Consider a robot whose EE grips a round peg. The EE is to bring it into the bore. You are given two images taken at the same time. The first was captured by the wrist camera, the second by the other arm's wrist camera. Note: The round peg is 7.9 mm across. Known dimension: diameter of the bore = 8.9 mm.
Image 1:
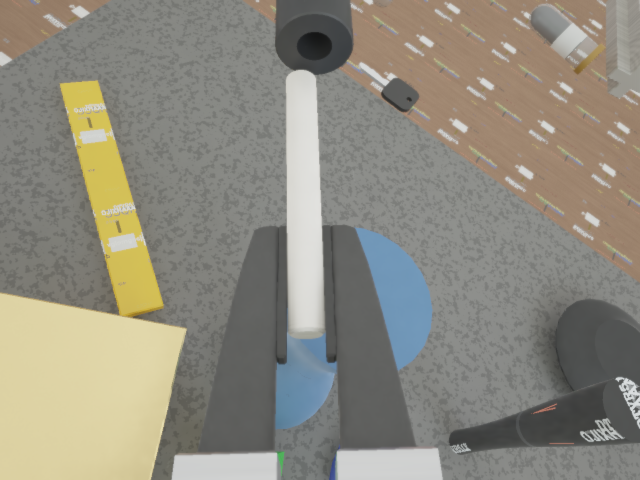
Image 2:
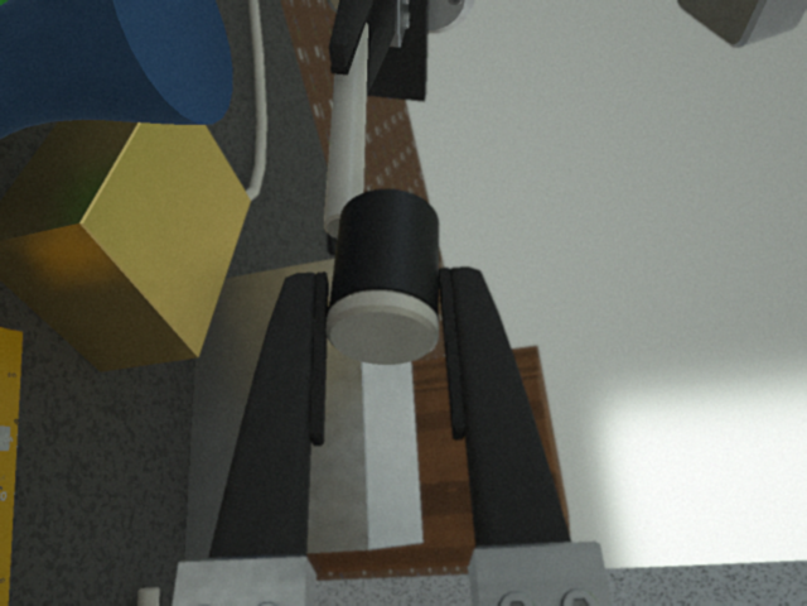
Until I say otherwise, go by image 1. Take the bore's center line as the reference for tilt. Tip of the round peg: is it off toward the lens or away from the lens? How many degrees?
Toward the lens, 3°
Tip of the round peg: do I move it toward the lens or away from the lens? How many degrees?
Away from the lens, 3°
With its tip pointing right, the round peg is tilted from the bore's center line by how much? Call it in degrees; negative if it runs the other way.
0
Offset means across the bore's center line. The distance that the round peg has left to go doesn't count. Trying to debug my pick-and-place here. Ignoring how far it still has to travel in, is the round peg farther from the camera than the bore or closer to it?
Farther
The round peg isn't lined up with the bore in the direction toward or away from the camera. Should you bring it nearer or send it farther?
Nearer
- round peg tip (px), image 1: (301, 78)
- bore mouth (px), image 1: (314, 46)
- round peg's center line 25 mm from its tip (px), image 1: (302, 157)
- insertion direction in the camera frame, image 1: [-0.03, -0.88, 0.47]
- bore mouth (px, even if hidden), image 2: (389, 222)
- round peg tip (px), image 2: (342, 228)
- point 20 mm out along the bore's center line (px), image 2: (394, 151)
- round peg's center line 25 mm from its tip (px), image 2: (347, 143)
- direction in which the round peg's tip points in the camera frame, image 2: [0.01, 0.83, -0.55]
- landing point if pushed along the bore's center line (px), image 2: (342, 233)
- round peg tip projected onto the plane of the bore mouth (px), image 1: (301, 75)
